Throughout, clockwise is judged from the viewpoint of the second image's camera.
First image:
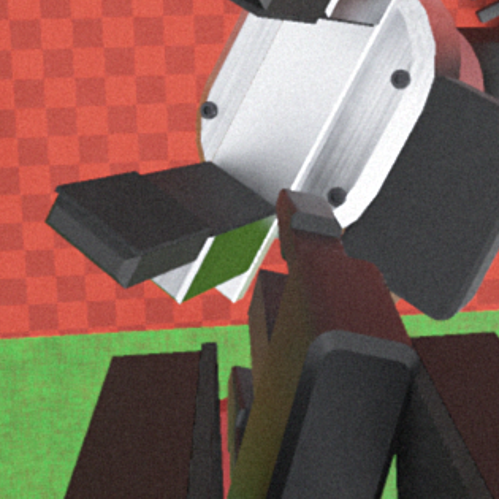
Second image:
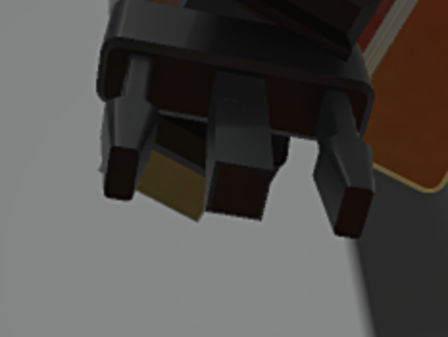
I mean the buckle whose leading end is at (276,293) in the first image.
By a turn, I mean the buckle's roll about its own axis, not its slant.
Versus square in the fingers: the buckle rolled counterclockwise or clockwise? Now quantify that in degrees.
Counterclockwise, 17°
